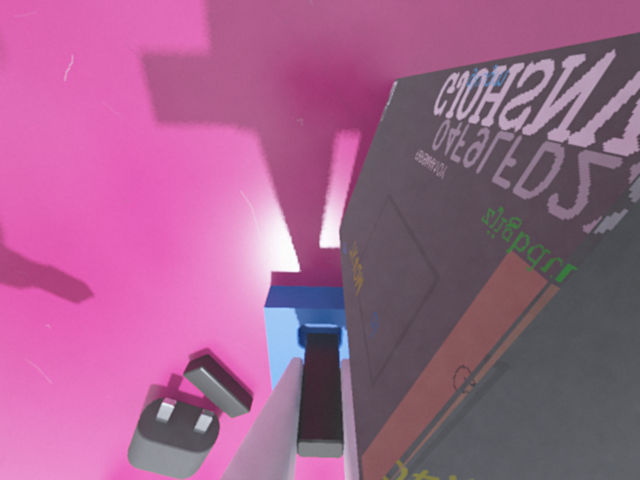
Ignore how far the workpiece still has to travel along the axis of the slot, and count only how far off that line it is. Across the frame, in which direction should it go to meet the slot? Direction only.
left
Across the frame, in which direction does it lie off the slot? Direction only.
right
